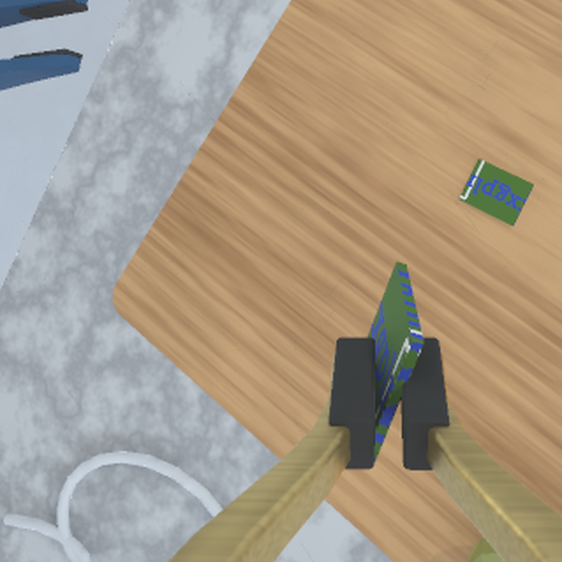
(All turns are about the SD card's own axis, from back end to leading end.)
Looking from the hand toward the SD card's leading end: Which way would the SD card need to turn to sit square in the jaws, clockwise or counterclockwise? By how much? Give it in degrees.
Counterclockwise, 19.5°
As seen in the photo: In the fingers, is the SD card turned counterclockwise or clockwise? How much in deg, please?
Clockwise, 19.5°
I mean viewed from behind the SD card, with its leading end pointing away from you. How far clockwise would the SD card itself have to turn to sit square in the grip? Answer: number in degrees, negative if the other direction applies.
-19.5
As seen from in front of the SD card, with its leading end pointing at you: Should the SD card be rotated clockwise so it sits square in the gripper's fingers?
Yes
